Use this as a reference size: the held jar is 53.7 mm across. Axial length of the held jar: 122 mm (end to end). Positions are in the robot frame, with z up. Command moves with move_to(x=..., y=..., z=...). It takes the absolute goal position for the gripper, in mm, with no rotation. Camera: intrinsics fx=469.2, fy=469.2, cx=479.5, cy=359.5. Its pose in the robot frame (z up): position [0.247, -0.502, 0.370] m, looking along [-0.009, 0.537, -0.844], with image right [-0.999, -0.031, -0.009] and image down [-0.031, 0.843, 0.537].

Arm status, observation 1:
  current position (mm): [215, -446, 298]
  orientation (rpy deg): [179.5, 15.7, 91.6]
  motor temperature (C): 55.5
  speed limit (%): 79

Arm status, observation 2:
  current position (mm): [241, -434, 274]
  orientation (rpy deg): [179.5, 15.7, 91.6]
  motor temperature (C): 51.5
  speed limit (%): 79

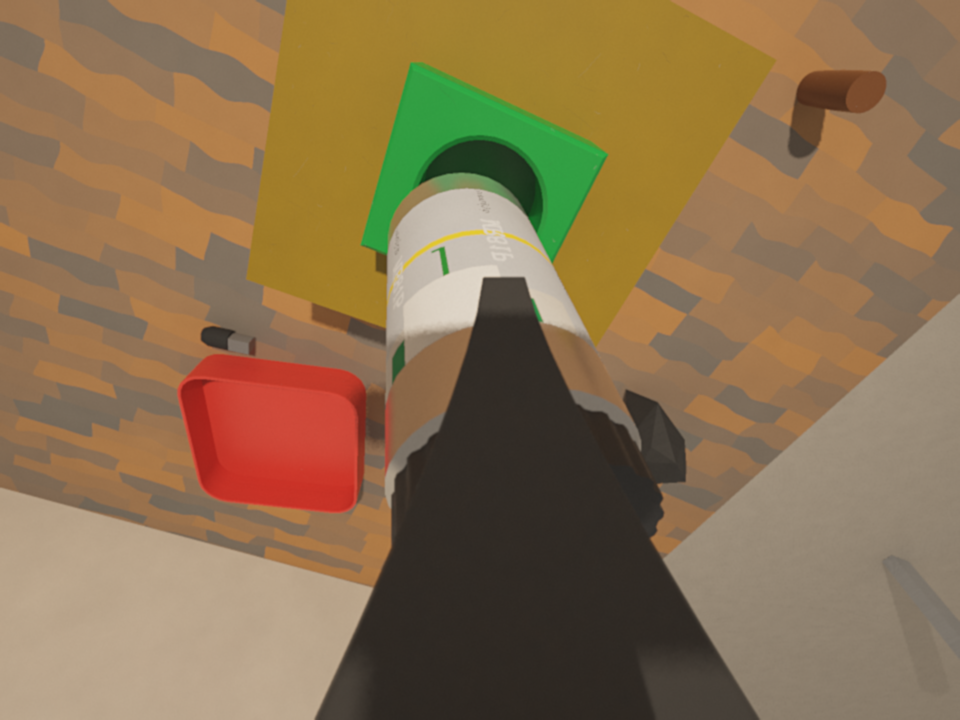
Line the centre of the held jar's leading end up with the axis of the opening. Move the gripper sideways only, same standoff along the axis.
move_to(x=234, y=-438, z=274)

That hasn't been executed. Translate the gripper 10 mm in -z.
move_to(x=241, y=-434, z=264)

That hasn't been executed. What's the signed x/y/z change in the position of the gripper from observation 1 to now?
[26, 12, -24]
